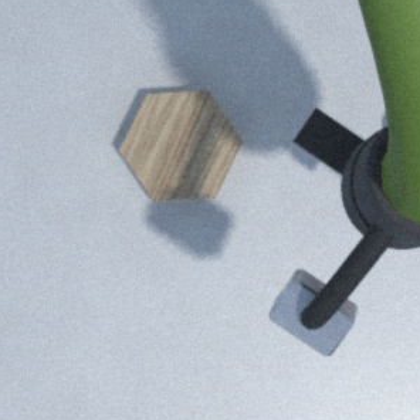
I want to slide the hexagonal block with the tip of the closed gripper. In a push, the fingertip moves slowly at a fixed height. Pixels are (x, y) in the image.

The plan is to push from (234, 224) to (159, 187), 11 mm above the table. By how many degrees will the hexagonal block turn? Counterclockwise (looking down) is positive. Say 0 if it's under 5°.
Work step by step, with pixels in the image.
In the image, it goes mostly left.
The center of mass is at (181, 146).
The push's line passes below the center of mass.
Pushing left, below the center of mass, turns it clockwise.
Answer: -21
